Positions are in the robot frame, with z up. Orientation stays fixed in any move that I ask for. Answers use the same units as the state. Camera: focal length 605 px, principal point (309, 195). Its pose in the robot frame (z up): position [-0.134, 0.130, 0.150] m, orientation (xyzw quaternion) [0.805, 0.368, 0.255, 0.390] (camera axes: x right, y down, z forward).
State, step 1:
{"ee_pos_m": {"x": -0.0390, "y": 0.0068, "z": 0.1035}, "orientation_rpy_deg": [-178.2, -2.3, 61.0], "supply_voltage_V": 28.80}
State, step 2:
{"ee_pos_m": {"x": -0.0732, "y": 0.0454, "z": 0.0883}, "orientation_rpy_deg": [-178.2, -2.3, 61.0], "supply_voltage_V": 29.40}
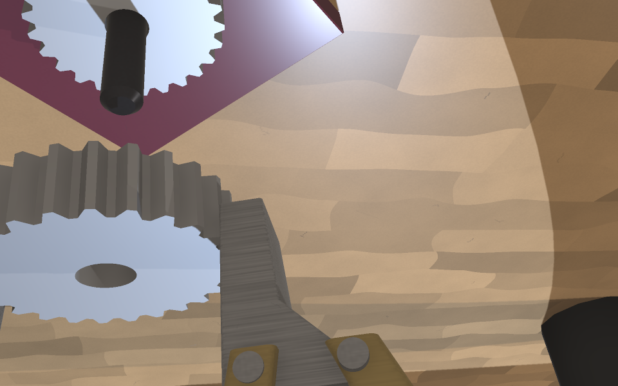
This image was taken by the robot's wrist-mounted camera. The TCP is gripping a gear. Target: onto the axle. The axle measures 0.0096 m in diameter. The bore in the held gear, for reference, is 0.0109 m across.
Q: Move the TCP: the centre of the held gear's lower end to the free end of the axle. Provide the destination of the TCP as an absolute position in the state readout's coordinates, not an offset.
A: {"x": -0.0714, "y": 0.0446, "z": 0.0572}
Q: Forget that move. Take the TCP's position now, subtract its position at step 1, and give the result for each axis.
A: {"x": -0.0342, "y": 0.0386, "z": -0.0152}
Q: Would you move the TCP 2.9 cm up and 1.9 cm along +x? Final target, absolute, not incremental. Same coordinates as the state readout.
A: {"x": -0.0542, "y": 0.0454, "z": 0.1173}
